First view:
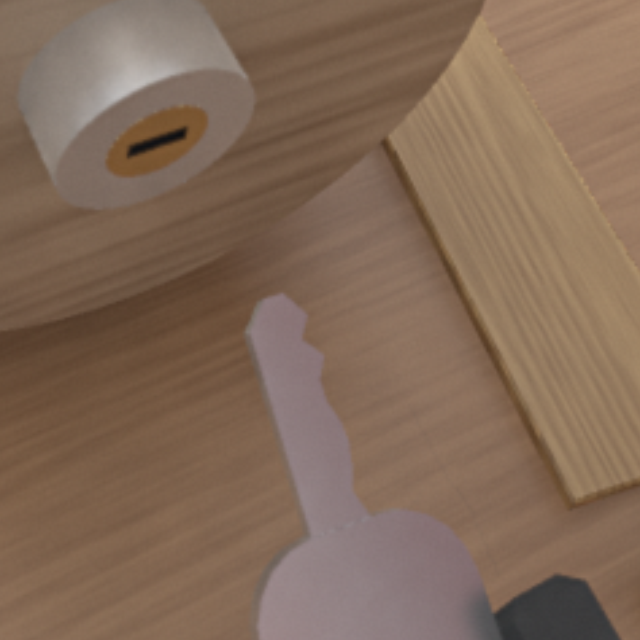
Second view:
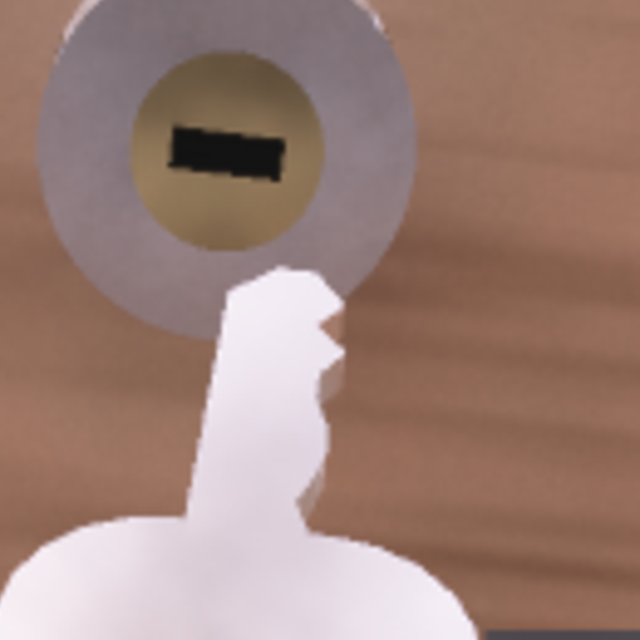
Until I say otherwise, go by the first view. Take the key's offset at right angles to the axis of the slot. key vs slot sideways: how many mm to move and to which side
3.1 mm, left
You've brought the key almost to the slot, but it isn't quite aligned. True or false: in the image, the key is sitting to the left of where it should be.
False
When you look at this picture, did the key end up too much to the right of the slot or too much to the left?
right
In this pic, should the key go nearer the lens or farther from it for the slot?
Nearer
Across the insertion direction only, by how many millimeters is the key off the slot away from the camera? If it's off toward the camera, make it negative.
+4.5 mm
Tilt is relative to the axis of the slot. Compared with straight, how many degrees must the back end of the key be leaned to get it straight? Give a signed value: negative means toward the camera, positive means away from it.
-18°
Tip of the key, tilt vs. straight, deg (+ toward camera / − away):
18°
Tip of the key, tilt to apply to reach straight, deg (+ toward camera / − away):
-18°
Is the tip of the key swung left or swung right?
It's swung right.
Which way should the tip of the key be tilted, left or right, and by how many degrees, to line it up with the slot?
Left, 12 degrees
